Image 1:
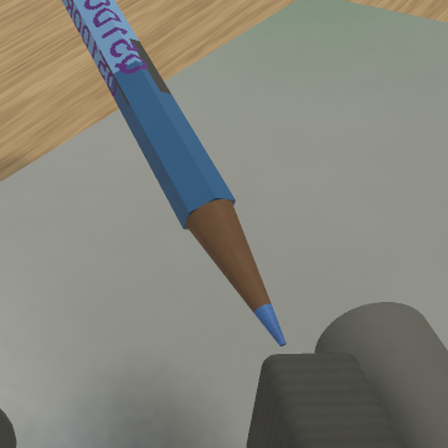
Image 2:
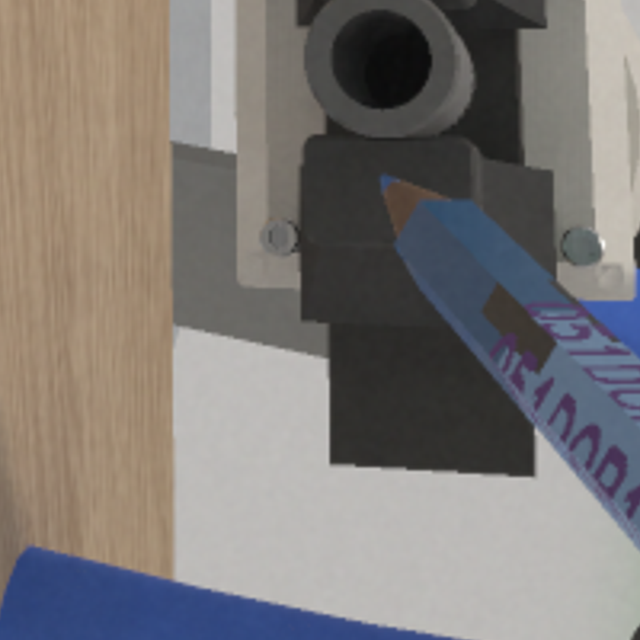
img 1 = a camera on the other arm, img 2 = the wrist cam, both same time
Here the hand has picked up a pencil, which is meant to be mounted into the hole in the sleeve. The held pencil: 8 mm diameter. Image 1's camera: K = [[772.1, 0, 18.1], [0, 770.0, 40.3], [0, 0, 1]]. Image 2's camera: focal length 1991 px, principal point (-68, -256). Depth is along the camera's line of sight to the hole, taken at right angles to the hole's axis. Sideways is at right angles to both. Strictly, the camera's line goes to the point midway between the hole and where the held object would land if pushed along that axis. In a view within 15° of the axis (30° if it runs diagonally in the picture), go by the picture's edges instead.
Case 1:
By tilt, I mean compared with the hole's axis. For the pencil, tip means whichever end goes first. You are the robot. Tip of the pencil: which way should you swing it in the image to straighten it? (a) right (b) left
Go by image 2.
a
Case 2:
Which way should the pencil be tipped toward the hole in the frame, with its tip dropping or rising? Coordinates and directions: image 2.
dropping
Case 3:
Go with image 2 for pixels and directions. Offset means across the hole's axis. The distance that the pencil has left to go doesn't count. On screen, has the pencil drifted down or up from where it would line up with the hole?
Down
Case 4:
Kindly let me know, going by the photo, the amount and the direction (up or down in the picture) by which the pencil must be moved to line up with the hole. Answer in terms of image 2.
Up, 10.4 mm
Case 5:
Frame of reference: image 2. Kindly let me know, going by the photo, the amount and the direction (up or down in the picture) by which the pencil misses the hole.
Down, 10.4 mm
